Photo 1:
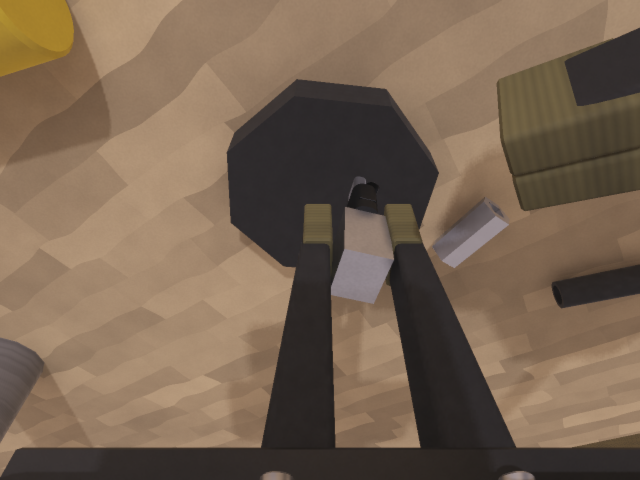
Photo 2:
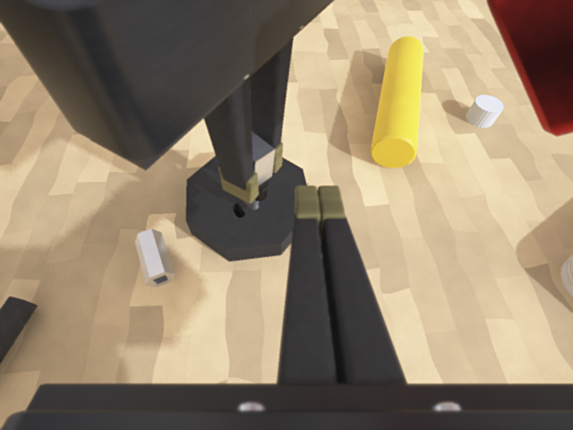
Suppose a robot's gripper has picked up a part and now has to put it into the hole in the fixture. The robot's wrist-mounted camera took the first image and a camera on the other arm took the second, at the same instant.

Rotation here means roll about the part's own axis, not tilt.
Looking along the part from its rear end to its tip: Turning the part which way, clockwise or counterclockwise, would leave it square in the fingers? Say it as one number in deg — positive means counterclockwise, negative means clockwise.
13
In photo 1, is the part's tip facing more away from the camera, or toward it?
away
